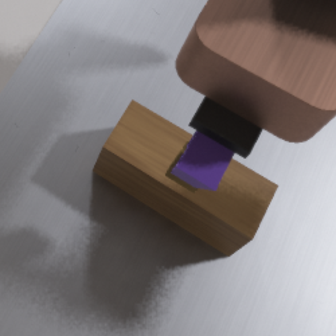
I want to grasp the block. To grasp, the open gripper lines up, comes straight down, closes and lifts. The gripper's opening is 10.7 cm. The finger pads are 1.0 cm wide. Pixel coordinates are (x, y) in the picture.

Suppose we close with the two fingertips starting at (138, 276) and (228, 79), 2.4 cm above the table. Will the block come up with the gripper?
Yes
